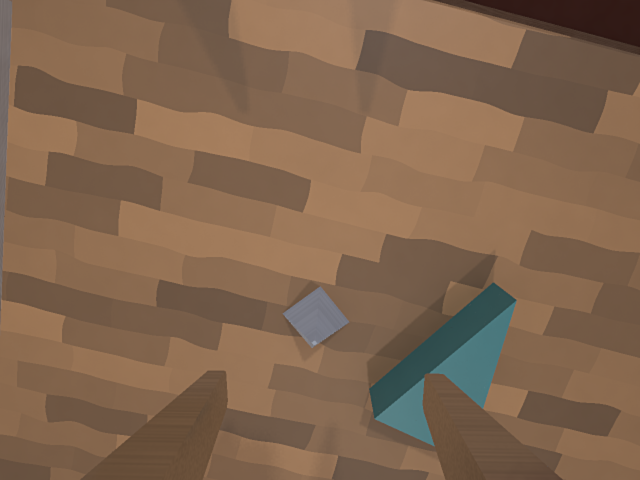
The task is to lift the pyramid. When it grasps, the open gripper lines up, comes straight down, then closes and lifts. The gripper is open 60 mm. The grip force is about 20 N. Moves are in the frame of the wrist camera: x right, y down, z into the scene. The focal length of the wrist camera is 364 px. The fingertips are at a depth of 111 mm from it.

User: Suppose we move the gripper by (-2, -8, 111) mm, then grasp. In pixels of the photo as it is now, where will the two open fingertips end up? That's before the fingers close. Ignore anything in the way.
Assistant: (269, 299) and (367, 300)

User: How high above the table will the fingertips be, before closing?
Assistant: 14 mm

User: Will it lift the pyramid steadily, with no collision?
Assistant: No

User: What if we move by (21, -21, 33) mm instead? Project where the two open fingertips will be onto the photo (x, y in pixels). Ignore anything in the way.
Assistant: (301, 299) and (453, 301)

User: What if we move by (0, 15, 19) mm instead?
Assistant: (240, 405) and (408, 408)

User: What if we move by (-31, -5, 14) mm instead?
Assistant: (149, 355) and (322, 357)

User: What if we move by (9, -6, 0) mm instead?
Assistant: (256, 367) and (453, 370)
